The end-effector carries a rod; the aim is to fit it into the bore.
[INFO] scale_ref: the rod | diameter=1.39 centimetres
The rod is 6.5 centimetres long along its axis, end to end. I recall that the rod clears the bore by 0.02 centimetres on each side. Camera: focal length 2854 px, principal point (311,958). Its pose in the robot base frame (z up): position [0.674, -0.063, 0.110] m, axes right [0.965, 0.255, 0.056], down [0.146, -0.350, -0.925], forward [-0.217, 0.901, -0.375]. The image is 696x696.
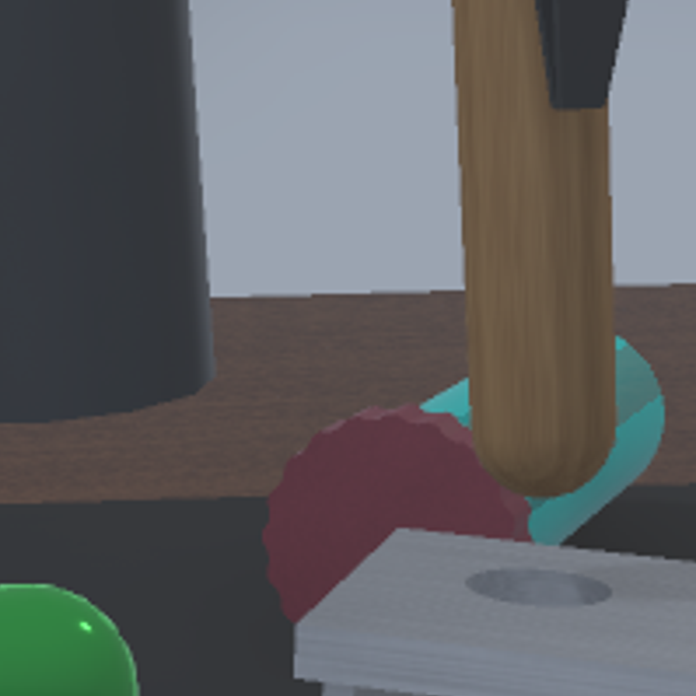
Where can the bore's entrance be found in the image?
(539,587)
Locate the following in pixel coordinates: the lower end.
(545,495)
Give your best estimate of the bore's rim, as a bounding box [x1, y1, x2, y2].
[465, 568, 612, 607]
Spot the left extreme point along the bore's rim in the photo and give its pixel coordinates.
(465,581)
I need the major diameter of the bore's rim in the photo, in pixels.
148
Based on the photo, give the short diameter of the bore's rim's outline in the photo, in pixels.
37
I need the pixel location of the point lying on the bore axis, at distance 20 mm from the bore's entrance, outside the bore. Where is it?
(557,380)
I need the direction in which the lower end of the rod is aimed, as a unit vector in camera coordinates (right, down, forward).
[0.06, 0.93, 0.36]
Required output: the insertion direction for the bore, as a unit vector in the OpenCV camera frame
[-0.06, 0.93, 0.38]
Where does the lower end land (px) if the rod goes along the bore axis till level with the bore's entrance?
(537,587)
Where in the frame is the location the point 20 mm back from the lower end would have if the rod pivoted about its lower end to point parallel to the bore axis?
(564,284)
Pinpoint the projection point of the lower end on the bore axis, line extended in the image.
(547,495)
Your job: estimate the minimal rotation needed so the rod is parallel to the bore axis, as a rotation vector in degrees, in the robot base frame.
[-1, 7, 0]
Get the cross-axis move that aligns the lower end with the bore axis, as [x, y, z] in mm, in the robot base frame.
[0.1, 0.2, 0.0]
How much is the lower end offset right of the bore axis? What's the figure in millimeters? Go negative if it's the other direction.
-0.1
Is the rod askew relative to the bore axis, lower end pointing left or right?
right
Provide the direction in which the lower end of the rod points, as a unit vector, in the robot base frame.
[0.12, 0.02, -0.99]
